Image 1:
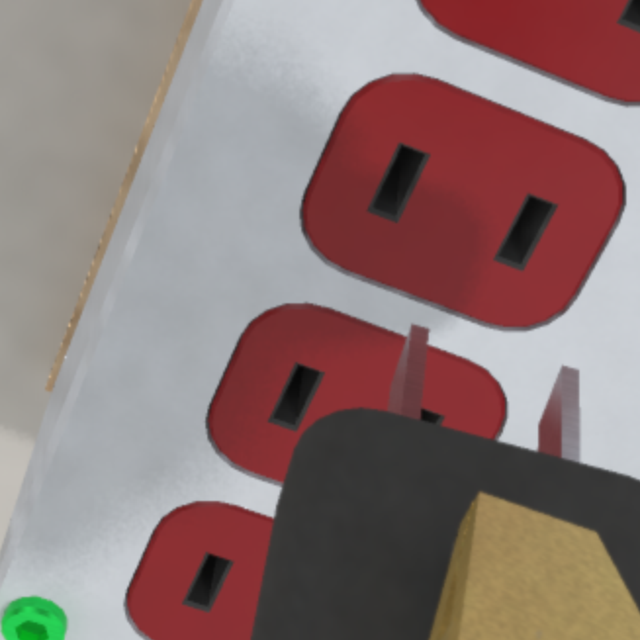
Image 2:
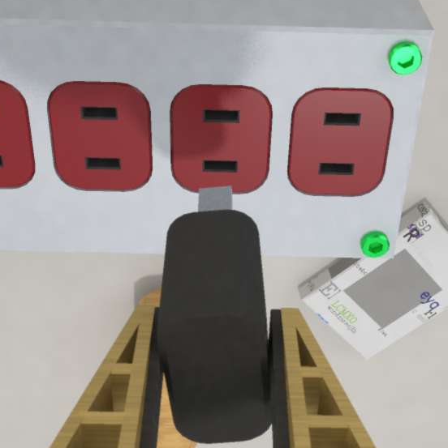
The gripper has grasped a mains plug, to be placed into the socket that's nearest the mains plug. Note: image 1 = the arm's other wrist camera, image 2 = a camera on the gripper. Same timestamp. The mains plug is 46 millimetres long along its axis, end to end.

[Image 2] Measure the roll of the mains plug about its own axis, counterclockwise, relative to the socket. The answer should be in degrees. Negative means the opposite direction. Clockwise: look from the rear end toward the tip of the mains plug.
7
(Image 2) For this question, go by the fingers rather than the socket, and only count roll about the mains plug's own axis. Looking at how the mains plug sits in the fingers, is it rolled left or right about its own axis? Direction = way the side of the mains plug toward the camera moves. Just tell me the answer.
Left
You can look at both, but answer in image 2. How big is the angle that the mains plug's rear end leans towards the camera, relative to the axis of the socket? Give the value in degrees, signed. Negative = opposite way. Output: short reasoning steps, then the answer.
If it were straight, the mains plug would be seen about 35° from end-on
It's seen about 34° from end-on
Its rear end leans 35 - 34 = 1° closer to the camera, so its tip points farther from the camera
Final answer: 1
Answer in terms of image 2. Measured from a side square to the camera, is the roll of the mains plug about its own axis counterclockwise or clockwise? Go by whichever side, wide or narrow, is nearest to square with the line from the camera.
Counterclockwise
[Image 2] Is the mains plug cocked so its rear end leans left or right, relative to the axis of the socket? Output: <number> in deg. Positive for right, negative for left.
0
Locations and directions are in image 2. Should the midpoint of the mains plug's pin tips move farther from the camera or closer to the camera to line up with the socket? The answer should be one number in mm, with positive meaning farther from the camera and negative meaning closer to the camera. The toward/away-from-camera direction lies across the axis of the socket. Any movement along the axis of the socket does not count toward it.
-2.6
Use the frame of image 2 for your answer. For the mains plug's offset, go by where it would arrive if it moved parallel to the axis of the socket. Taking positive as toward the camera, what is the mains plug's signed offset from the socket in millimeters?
-2.6 mm
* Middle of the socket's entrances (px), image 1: [462, 208]
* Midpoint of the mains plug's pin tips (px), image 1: [484, 375]
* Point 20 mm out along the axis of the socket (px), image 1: [457, 329]
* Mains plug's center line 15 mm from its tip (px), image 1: [478, 486]
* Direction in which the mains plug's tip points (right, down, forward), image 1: [0.02, -0.57, 0.82]
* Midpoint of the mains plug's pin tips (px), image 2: [219, 216]
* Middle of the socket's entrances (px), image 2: [220, 141]
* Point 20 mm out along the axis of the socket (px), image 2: [219, 191]
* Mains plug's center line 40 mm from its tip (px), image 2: [217, 356]
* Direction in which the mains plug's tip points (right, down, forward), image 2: [-0.02, -0.56, 0.83]
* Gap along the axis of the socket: 25.2 mm
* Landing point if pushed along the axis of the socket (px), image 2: [220, 151]
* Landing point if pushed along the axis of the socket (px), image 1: [487, 218]
